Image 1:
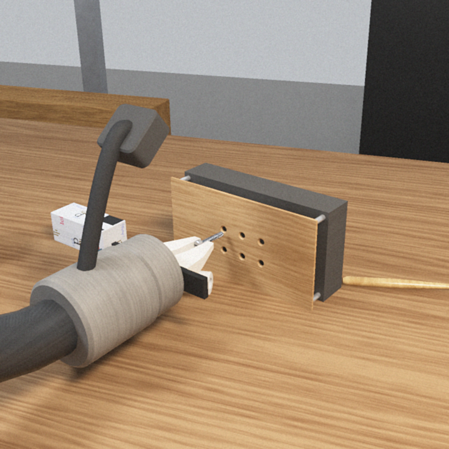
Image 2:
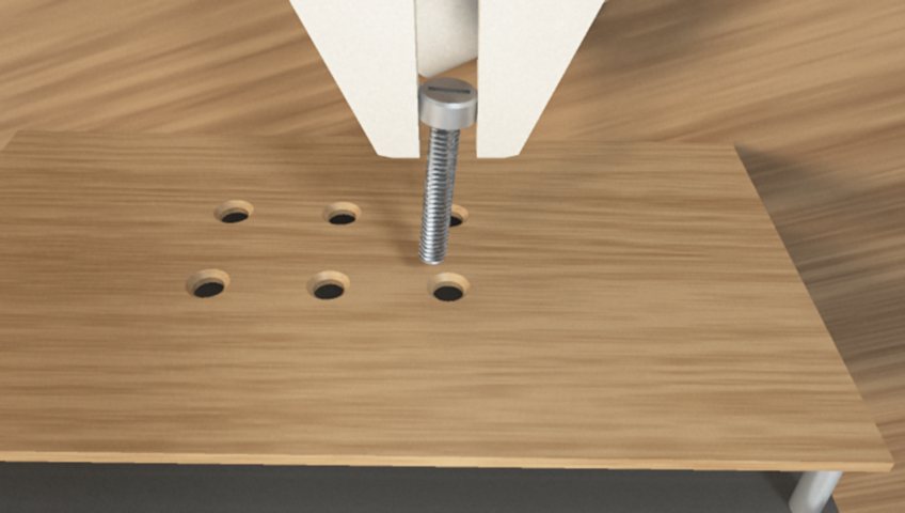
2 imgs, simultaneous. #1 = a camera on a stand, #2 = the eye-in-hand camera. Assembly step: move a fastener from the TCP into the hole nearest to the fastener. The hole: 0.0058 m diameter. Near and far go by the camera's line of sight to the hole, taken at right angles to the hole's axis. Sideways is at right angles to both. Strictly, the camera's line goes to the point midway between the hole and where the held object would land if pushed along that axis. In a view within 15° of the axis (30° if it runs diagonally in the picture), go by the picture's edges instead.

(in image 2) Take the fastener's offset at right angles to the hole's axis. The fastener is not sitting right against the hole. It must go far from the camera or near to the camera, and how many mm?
Near to the camera, by 1.3 mm.

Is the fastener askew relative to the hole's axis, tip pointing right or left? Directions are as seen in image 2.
left

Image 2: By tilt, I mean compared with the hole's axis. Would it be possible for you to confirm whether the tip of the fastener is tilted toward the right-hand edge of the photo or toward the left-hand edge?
It is tilted toward the left-hand edge.

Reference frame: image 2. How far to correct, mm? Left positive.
-3.0 mm

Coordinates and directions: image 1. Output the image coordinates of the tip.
(221, 233)

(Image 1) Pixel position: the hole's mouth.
(223, 229)

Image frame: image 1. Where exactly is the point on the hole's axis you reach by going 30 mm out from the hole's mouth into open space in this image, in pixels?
(202, 240)

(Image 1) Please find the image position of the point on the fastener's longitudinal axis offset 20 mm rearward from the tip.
(206, 240)

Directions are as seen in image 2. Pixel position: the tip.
(432, 256)

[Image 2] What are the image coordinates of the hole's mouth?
(448, 286)

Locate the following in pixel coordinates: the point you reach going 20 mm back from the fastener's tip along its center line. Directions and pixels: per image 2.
(441, 162)

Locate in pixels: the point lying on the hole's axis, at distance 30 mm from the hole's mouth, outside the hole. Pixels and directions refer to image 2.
(451, 146)

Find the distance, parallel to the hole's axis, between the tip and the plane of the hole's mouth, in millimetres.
6.2 mm

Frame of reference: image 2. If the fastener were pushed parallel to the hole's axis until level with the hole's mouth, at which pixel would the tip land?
(431, 282)

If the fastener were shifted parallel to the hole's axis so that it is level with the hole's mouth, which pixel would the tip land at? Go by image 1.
(226, 231)
